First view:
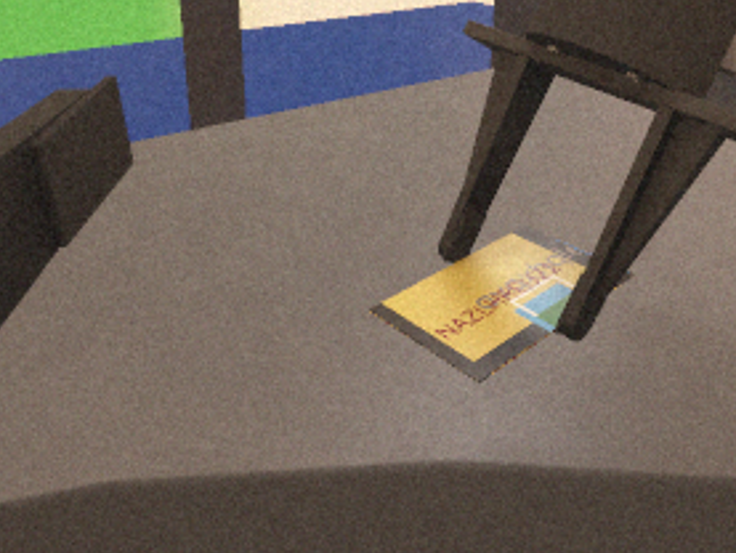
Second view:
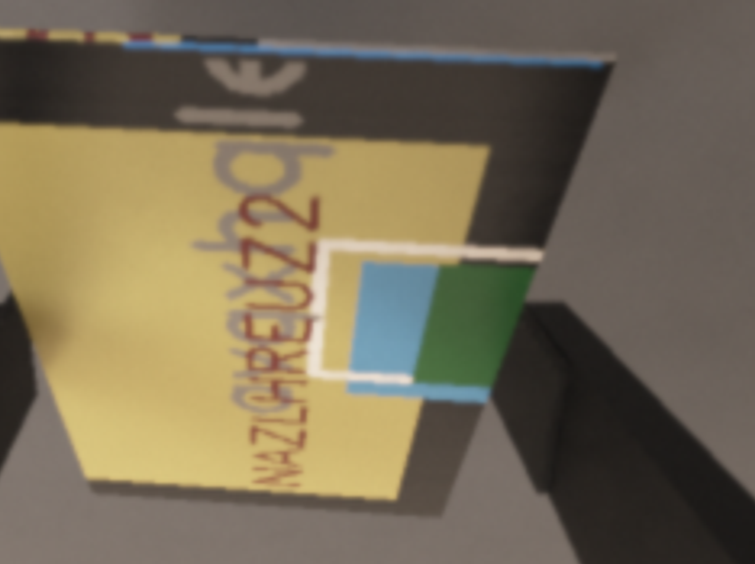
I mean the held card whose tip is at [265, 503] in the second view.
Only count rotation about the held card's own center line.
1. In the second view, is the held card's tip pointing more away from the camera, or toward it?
Away
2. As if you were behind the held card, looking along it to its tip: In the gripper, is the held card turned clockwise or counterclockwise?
Clockwise
